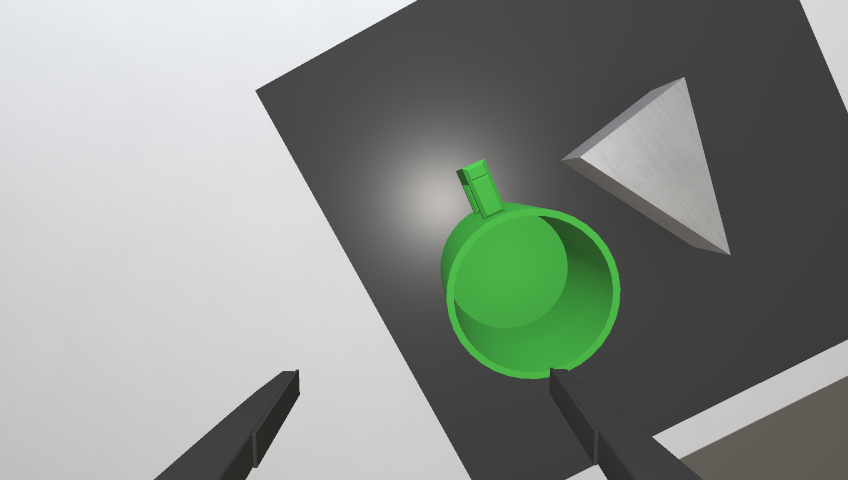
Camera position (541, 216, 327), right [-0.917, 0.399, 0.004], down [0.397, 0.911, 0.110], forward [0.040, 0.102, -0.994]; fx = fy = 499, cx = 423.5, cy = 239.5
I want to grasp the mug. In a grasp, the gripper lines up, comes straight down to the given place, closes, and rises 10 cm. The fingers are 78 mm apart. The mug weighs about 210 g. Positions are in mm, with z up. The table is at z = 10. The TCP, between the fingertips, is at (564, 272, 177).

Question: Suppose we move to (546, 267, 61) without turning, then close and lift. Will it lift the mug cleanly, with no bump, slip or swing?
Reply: Yes
